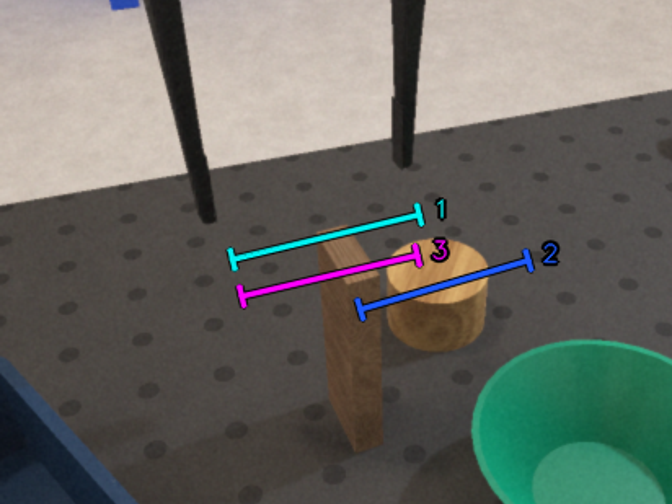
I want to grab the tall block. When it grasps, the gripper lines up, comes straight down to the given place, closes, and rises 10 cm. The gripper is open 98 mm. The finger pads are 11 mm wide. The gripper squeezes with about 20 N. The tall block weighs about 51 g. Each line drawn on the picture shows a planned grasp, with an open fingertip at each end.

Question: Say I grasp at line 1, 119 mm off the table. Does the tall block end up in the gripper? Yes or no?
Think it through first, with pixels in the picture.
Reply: Open fingertips: (232, 259) and (419, 214)
Way in: clear.
The fingers overlap it by 4 mm from their tips.
Width at the pads: 16 mm
Once gripped, the pads press on it head-on.
Weight: about 51 g
Center of mass: (351, 344), 19 mm horizontally from the middle of where it's gripped
The pads can hold that.
Answer: Yes
